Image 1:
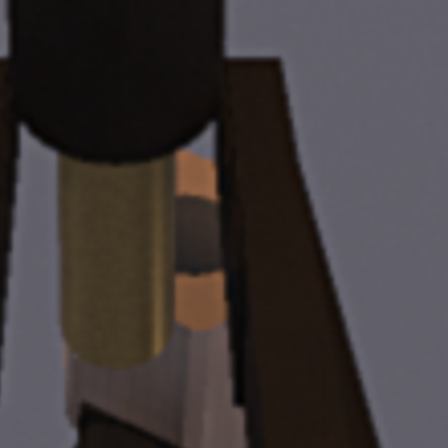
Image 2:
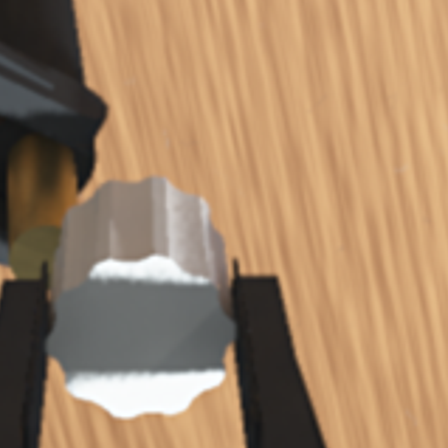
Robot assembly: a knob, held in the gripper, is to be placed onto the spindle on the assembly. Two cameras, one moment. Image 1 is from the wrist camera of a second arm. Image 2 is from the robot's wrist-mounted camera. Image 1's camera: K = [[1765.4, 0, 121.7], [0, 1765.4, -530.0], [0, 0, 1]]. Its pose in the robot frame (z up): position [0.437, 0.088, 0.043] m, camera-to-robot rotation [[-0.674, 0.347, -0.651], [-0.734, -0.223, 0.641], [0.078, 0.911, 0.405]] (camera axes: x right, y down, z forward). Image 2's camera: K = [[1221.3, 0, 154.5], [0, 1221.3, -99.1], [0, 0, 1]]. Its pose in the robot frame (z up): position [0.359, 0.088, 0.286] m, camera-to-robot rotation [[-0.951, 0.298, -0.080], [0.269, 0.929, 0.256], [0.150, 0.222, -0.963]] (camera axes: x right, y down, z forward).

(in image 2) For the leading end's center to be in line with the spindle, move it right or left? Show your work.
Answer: Leading end at (140, 250), spindle at (46, 258)
Gap along the axis ≈ 1.1 mm
Pushed straight on, it lands at (139, 244)
Its miss has a component of 93.6 px right
Scale that way ≈ 8.62 px/mm
Offset = 93.6 / 8.62 = 10.9 mm
Answer: Left

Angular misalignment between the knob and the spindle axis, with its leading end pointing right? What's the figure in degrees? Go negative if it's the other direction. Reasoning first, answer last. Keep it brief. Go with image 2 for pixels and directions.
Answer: Leading end at (140, 250)
10 mm back along its center line: (140, 302)
If it were straight, that would be at (150, 302)
The difference has a component of 9.3 px left
At about 9.25 px/mm, that's 9.3 / 9.25 = 1.0 mm
Its tail end leans asin(1.0 / 10) = 6° that way, so its leading end points right
Answer: 6
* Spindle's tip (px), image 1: (116, 319)
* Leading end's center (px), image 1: (188, 234)
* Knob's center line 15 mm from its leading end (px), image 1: (178, 377)
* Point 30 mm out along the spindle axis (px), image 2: (57, 442)
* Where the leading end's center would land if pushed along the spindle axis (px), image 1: (189, 223)
